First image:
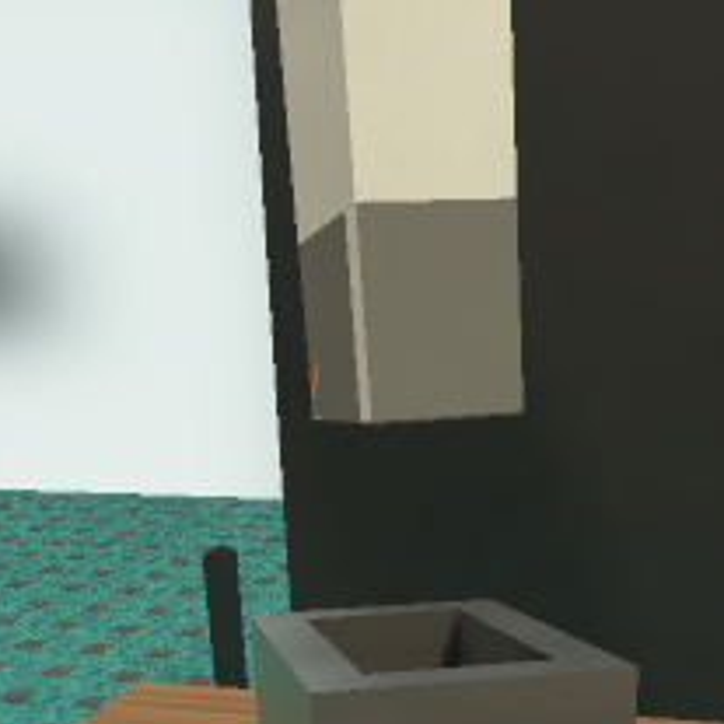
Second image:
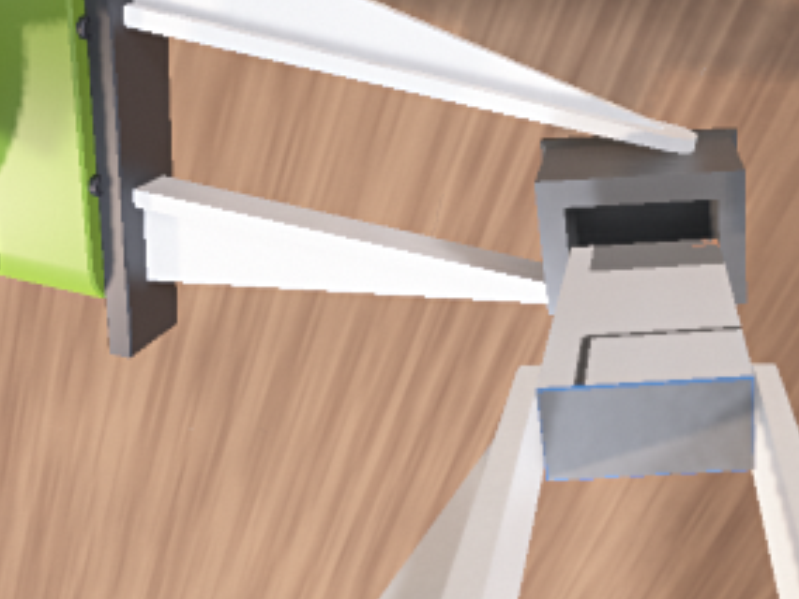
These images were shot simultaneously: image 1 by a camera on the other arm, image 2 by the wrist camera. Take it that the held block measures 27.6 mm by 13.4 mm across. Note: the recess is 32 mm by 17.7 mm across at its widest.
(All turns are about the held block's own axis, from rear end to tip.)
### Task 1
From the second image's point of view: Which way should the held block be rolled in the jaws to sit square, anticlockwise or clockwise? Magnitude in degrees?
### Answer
3.3° clockwise
